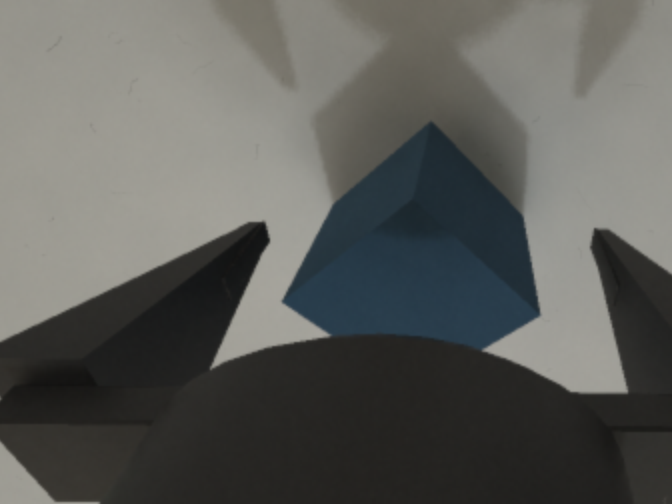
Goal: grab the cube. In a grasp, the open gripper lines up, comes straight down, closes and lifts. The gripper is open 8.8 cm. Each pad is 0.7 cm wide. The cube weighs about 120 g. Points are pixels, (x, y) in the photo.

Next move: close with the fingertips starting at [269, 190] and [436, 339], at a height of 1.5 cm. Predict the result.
It's held firmly, and lifts cleanly.
